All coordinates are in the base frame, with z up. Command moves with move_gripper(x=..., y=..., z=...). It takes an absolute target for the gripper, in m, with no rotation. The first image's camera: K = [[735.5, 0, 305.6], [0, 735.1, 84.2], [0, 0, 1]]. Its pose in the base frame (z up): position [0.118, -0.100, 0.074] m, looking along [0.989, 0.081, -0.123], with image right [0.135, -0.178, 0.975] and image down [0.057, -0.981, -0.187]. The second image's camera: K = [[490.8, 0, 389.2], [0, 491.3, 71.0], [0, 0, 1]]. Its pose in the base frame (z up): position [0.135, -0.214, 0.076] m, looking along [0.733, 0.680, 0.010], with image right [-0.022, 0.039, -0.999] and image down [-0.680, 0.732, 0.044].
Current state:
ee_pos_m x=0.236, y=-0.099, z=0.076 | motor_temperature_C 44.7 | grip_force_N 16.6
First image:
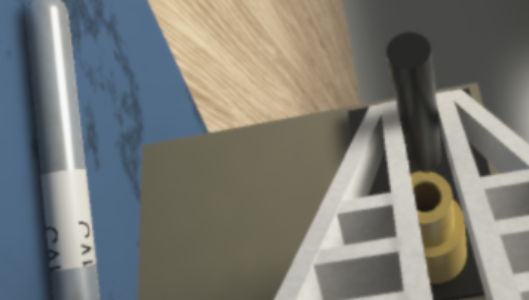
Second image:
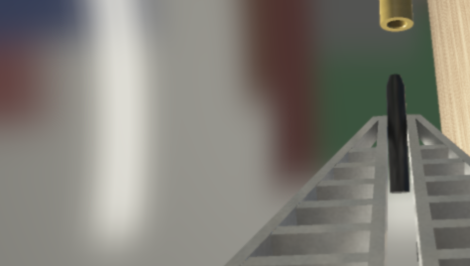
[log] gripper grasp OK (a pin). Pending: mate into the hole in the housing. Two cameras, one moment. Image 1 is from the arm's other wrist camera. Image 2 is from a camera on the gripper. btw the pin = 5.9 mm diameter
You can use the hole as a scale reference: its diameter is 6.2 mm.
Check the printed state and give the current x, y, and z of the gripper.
x=0.236, y=-0.099, z=0.076
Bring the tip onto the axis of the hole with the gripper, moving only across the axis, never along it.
move_gripper(x=0.237, y=-0.098, z=0.075)
